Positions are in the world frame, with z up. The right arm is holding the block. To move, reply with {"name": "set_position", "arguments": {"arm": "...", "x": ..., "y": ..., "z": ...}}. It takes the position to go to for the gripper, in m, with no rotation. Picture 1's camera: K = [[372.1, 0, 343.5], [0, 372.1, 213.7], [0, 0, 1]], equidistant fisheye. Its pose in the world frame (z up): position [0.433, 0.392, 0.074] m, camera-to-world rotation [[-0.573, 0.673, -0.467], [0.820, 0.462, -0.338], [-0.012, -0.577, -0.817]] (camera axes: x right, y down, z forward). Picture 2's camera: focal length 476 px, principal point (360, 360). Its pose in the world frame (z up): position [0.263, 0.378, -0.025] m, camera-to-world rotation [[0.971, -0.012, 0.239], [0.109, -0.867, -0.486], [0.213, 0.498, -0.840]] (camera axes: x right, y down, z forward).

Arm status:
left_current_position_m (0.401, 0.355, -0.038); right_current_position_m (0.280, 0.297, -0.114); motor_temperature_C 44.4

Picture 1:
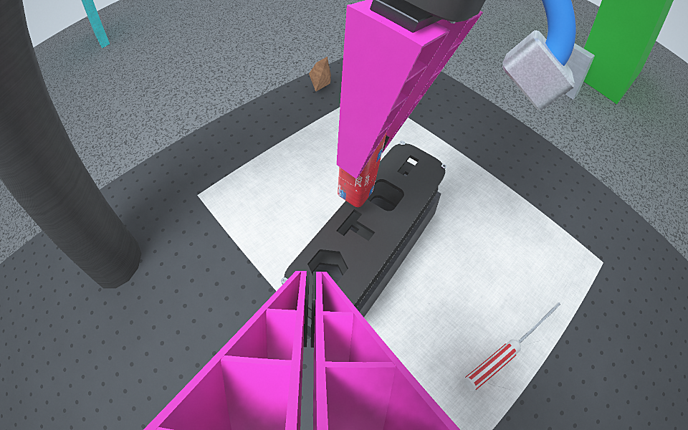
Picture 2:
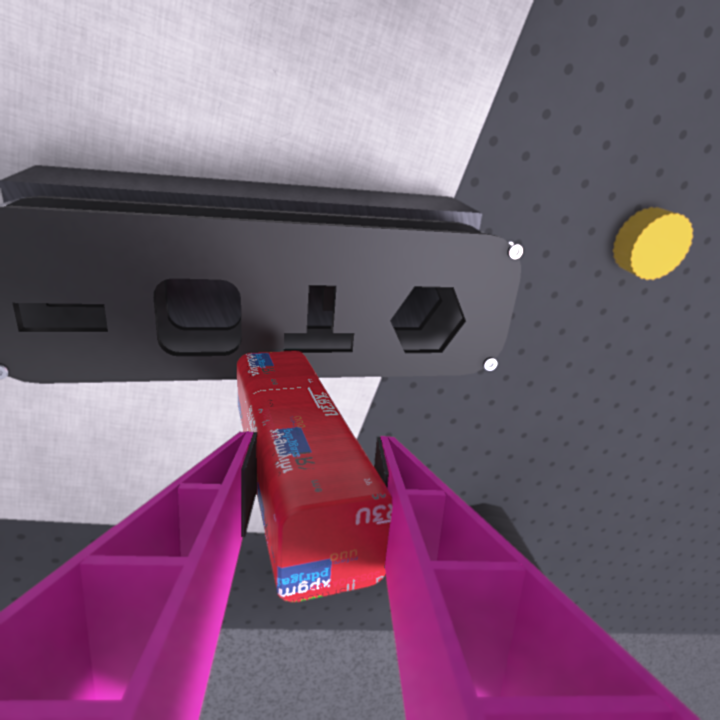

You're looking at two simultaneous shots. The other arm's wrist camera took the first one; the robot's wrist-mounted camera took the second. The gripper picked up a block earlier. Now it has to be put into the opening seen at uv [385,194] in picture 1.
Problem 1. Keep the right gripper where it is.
{"name": "set_position", "arguments": {"arm": "right", "x": 0.280, "y": 0.297, "z": -0.114}}

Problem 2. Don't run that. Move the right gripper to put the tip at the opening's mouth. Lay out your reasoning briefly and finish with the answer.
Now at (0.280, 0.297, -0.114)
Move by (-0.024, 0.016, -0.018)
x: 0.280 - 0.024 = 0.256
y: 0.297 + 0.016 = 0.313
z: -0.114 - 0.018 = -0.132
Final answer: {"name": "set_position", "arguments": {"arm": "right", "x": 0.256, "y": 0.313, "z": -0.132}}
